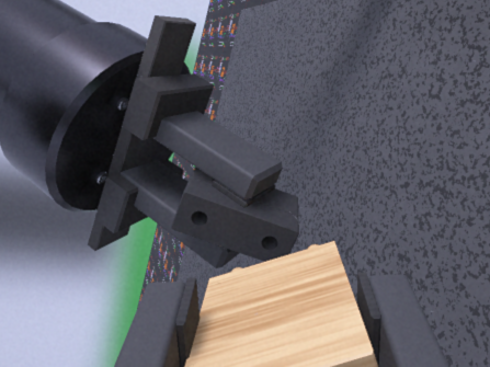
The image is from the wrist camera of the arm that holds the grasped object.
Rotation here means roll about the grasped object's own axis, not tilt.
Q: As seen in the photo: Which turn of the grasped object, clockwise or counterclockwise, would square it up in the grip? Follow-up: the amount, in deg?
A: Clockwise, 16 deg
